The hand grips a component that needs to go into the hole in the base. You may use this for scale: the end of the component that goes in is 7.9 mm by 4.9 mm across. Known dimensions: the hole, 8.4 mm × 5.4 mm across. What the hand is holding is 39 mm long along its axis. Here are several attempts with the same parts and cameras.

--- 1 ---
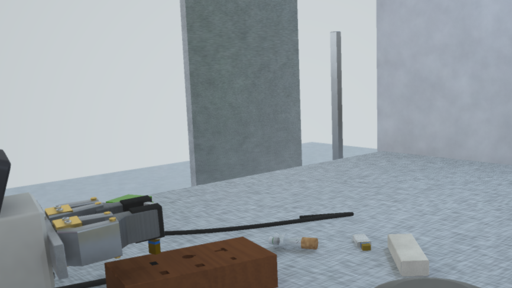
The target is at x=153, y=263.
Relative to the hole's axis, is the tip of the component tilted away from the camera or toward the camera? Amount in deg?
0°

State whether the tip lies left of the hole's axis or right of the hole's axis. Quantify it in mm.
right, 1.3 mm

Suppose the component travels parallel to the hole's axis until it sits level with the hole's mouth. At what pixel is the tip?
x=155, y=264

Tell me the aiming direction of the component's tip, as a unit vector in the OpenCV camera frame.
[0.03, 0.98, 0.17]

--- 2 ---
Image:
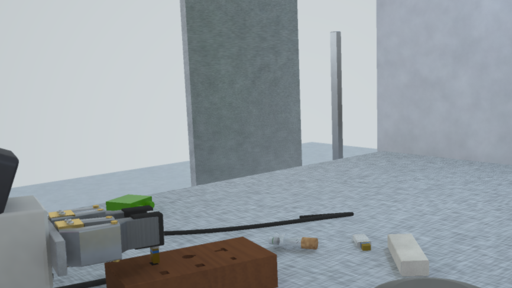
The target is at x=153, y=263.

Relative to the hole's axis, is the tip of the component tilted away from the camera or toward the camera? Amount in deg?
0°

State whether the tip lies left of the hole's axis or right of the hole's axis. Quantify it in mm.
right, 1.2 mm

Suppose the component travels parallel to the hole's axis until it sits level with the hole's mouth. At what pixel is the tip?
x=155, y=263

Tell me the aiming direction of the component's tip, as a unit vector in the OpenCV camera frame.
[0.03, 0.98, 0.17]

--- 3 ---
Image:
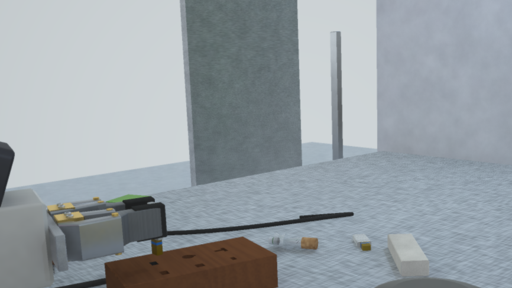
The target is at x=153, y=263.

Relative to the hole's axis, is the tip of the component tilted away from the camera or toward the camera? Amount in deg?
0°

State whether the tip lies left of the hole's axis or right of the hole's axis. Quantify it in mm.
right, 3.2 mm

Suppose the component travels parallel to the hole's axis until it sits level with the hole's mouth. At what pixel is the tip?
x=158, y=267

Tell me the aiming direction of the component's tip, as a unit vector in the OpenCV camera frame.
[0.03, 0.98, 0.17]

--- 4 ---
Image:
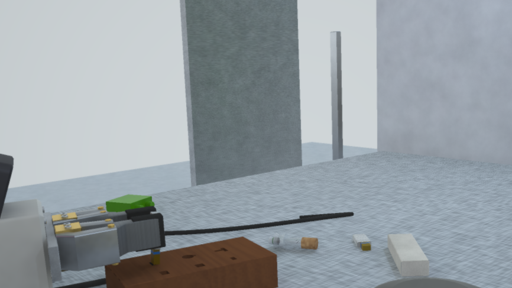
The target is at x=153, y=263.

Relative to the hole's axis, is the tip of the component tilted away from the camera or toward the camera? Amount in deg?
toward, 2°

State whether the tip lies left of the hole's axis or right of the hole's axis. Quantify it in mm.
right, 1.1 mm

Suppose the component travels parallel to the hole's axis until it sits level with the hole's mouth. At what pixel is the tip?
x=155, y=264

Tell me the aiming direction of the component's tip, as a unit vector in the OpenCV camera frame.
[-0.02, 0.99, 0.11]

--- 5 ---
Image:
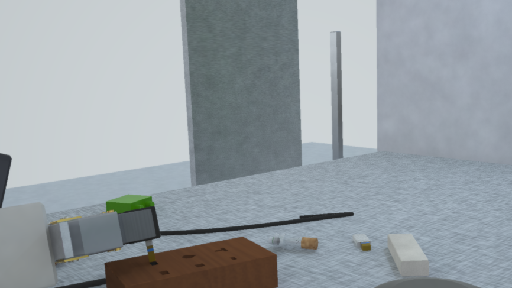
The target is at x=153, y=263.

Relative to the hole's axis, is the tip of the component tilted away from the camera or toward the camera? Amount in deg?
toward, 15°

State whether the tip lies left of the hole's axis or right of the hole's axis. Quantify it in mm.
left, 0.8 mm

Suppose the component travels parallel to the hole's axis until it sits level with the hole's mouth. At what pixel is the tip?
x=152, y=262

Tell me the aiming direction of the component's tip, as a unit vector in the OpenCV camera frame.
[0.20, 0.98, -0.05]
